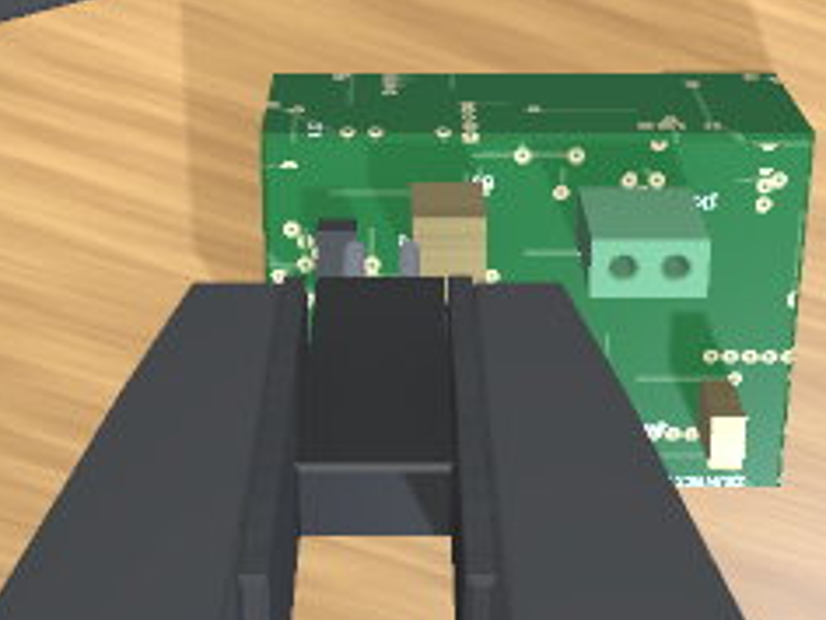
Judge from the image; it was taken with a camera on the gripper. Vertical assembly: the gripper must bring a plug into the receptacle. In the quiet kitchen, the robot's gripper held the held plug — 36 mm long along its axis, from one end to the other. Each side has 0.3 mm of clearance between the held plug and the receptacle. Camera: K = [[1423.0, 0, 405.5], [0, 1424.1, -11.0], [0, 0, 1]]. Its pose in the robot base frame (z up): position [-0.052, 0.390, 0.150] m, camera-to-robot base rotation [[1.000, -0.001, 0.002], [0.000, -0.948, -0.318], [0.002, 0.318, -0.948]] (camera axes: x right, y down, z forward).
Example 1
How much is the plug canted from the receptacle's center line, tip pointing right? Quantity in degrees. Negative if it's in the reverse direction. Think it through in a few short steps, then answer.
Tip at (382, 249)
30 mm back along its center line: (376, 448)
If it were straight, that would be at (377, 447)
The difference has a component of 1.3 px left
At about 13.3 px/mm, that's 1.3 / 13.3 = 0.1 mm
Its rear end leans asin(0.1 / 30) = 0° that way
Answer: 0

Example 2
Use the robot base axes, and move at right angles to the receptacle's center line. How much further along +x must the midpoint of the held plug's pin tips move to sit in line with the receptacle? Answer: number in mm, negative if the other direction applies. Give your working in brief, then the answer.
Move right ≈ 25.0 mm, along [0.99, 0.16, 0.00]
Move to the far side ≈ 6.7 mm, along [0.16, -0.99, 0.00]
x: 25.0 × 0.99 + 6.7 × 0.16 = 25.8 mm
Answer: 25.8

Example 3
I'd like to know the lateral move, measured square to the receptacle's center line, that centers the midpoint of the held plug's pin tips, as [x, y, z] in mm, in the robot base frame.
[25.7, -2.7, 0.0]

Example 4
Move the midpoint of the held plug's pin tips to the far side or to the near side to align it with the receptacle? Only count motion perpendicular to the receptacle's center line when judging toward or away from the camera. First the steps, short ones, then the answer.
Tip at (382, 249), receptacle at (649, 268)
Gap along the axis ≈ 1.2 mm
Pushed straight in, it lands at (382, 244)
Its miss has a component of 62.5 px to the near side
Scale that way ≈ 9.26 px/mm
Offset = 62.5 / 9.26 = 6.7 mm
Answer: far side

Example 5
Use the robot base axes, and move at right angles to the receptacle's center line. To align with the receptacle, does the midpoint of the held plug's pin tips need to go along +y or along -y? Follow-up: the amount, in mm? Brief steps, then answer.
Move right ≈ 25.0 mm, along [0.99, 0.16, 0.00]
Move to the far side ≈ 6.7 mm, along [0.16, -0.99, 0.00]
y: 25.0 × 0.16 + 6.7 × -0.99 = -2.6 mm
Answer: -y, 2.6 mm

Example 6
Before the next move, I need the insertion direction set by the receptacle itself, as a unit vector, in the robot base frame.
[0.00, 0.00, -1.00]

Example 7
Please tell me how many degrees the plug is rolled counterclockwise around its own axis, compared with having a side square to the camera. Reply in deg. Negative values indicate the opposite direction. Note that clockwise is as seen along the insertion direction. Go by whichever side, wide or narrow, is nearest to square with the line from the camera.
2
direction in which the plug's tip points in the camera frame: [0.00, -0.32, 0.95]
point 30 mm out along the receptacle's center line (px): (714, 467)
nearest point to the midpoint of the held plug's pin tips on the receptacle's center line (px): (651, 274)
